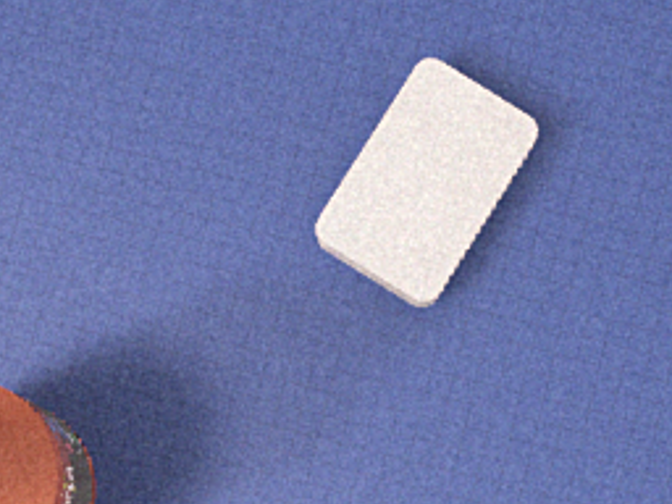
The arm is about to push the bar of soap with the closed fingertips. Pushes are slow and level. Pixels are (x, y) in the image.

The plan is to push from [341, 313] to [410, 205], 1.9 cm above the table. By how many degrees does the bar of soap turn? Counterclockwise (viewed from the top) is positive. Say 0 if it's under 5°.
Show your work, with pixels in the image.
In the image, it goes mostly up.
The center of mass is at [426, 183].
The push's line passes through the center of mass.
Pushing up, through the center of mass, slides it with almost no turn.
Answer: 0
